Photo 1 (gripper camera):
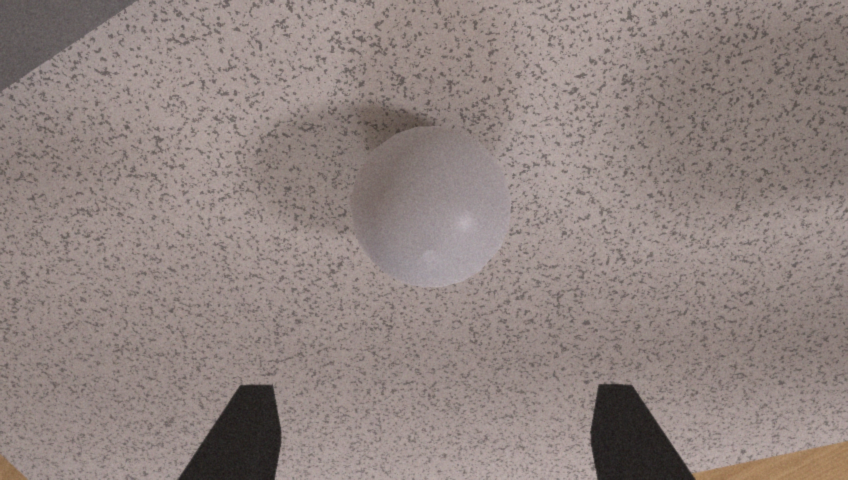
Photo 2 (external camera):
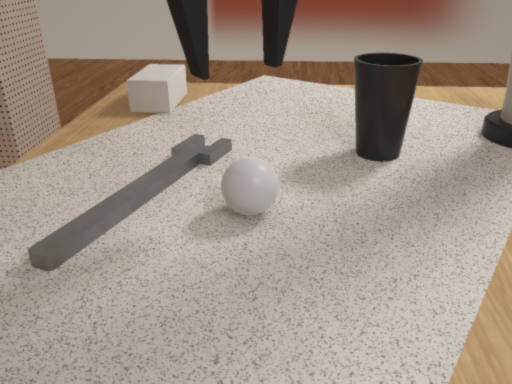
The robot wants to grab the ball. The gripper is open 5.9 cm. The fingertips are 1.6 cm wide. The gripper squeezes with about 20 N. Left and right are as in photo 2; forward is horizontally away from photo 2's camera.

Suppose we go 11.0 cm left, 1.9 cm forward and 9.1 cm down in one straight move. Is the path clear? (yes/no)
yes
